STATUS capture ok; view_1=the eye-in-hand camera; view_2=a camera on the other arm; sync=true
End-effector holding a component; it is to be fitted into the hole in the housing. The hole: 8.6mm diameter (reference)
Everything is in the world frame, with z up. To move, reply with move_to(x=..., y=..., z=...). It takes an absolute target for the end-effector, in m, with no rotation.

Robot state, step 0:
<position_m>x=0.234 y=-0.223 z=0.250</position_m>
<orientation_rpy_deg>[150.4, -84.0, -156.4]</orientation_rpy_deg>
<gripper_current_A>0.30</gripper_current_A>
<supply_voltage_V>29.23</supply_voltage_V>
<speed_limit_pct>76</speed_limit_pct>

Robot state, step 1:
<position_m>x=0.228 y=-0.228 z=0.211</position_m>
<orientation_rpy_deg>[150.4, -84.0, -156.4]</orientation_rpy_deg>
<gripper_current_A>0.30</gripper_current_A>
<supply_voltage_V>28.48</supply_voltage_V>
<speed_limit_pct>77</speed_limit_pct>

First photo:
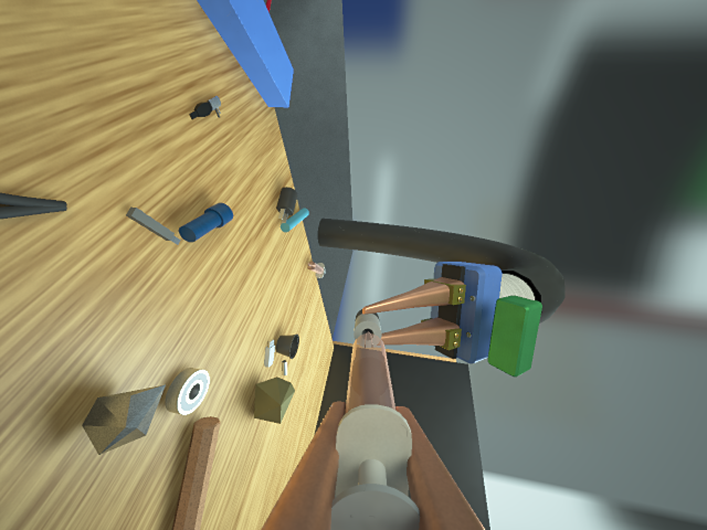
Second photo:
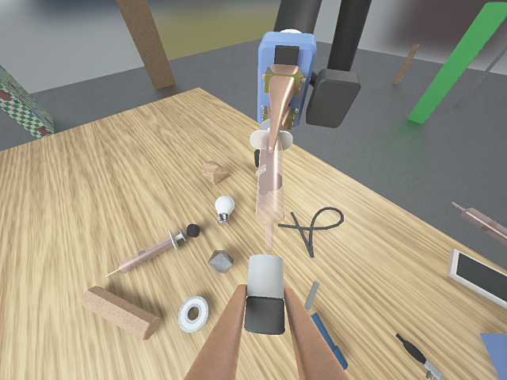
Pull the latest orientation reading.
[150.4, -84.0, -156.4]
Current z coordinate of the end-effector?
0.211
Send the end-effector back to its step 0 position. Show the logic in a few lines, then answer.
Now at x=0.228 y=-0.228 z=0.211
Move by x=0.006 y=0.005 z=0.039
x: 0.228 + 0.006 = 0.234
y: -0.228 + 0.005 = -0.223
z: 0.211 + 0.039 = 0.250
Answer: move_to(x=0.234, y=-0.223, z=0.250)
